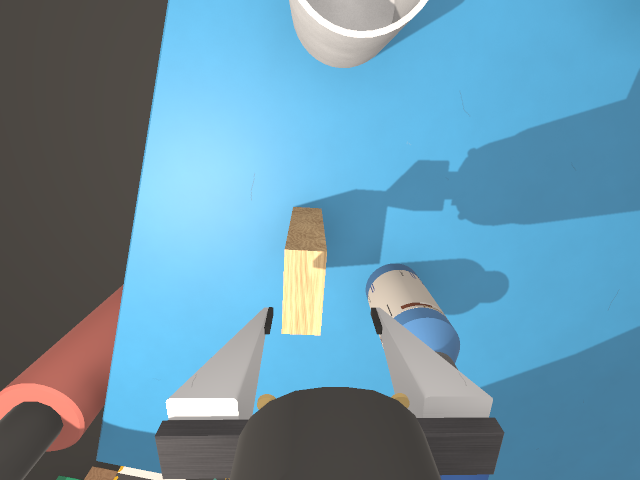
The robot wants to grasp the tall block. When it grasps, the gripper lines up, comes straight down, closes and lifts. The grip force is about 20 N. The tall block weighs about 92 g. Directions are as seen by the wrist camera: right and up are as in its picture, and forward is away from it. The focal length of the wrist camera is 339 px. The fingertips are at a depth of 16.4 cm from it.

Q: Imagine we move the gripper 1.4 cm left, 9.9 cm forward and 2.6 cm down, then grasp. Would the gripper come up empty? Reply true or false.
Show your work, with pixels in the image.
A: Open fingertips: (272, 317) and (333, 317)
Their height above the table: 6.3 cm
Way in: clear.
Between the pads: nothing. They close 1.1 cm to the side of it.
Answer: true
